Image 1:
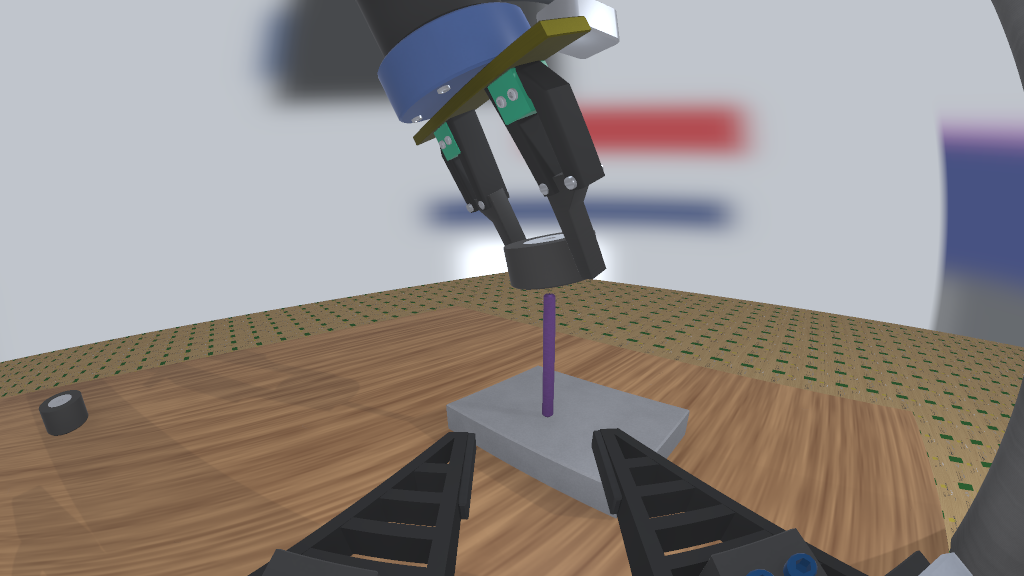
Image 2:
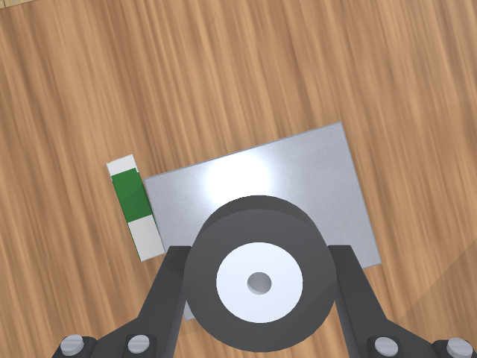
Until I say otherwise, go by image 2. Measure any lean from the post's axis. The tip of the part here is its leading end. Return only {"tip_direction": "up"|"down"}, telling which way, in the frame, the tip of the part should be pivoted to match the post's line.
{"tip_direction": "down"}
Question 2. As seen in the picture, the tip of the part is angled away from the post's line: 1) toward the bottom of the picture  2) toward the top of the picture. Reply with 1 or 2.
2
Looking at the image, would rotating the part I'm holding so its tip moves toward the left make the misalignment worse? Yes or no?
No
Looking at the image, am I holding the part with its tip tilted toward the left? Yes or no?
No
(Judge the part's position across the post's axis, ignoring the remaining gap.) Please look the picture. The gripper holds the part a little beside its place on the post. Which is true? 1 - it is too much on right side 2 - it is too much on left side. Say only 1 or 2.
2
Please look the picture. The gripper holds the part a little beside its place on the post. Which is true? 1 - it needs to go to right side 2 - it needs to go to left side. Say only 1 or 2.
1
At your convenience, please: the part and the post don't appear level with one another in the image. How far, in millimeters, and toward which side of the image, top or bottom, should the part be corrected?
Toward the bottom, 7.4 mm
